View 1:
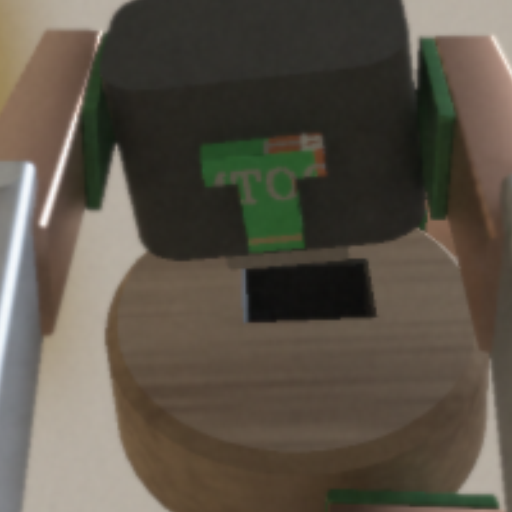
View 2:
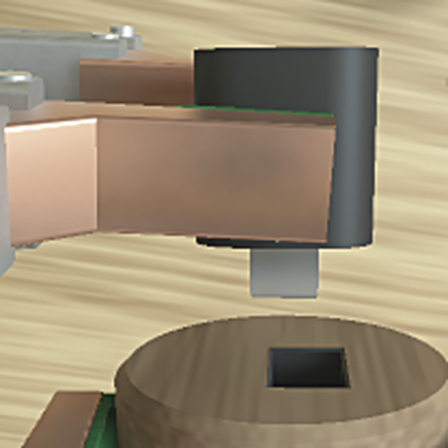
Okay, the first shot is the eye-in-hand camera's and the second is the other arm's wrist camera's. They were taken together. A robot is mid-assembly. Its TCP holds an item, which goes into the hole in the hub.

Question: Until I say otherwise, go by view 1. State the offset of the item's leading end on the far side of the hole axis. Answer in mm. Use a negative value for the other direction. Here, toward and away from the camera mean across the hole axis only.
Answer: -3

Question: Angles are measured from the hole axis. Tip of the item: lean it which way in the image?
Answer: Left

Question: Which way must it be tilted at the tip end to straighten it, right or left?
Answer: left

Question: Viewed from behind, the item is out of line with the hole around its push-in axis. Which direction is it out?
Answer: Clockwise

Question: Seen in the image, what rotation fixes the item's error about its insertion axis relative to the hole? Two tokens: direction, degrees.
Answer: anticlockwise 2

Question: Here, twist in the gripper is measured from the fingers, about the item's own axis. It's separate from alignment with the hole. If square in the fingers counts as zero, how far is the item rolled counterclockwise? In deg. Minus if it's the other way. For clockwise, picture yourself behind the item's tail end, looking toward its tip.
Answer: 0
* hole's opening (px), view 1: (307, 289)
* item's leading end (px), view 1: (288, 241)
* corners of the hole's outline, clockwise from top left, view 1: (245, 266), (364, 260), (372, 315), (246, 320)
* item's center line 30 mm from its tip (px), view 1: (255, 47)
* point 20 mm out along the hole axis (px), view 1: (301, 171)
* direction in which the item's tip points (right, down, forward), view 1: [0.17, 0.88, 0.43]
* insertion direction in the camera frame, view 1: [0.09, 0.89, 0.44]
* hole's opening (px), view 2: (307, 366)
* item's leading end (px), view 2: (286, 288)
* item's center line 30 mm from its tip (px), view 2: (288, 76)
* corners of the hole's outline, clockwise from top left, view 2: (272, 348), (340, 348), (346, 387), (270, 386)
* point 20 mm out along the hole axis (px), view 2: (309, 233)
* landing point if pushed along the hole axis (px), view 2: (285, 361)
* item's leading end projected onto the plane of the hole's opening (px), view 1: (291, 307)
